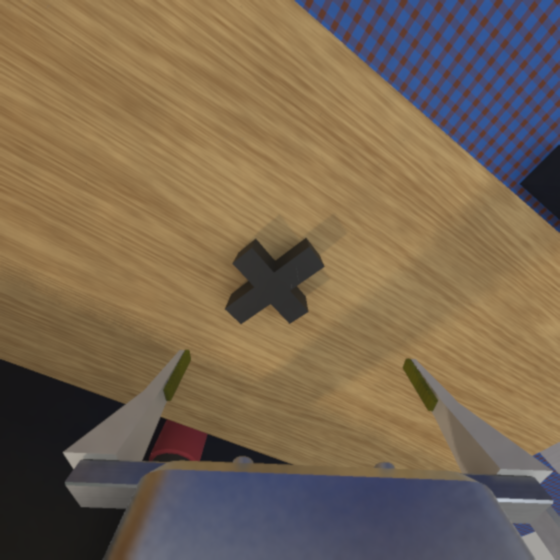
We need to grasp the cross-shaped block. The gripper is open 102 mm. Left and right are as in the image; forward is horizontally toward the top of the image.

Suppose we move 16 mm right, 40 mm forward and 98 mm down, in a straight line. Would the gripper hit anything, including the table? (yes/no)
no

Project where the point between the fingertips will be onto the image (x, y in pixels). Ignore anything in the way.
[312, 228]

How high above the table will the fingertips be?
70 mm

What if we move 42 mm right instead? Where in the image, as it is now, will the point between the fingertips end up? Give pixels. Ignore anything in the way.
[385, 359]

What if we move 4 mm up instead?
[297, 364]
